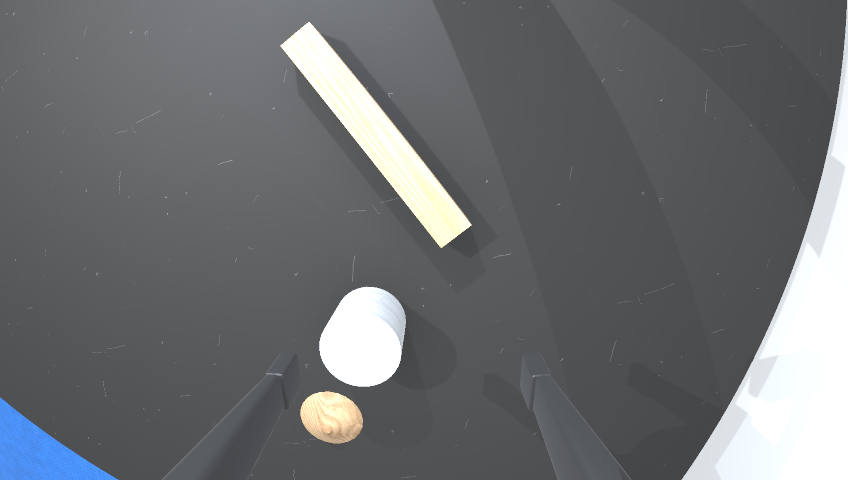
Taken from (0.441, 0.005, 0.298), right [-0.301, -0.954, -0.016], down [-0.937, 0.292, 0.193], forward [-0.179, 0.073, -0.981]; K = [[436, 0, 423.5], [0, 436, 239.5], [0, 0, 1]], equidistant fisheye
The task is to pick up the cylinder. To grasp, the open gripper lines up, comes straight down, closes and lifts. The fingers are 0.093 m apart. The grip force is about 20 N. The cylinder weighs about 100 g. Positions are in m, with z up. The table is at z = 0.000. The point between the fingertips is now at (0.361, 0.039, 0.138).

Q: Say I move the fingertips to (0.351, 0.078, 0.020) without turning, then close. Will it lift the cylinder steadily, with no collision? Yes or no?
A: Yes

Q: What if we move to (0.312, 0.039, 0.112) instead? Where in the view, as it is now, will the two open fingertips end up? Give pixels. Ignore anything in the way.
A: (350, 425) and (531, 423)

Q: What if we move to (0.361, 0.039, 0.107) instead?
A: (317, 340) and (508, 340)
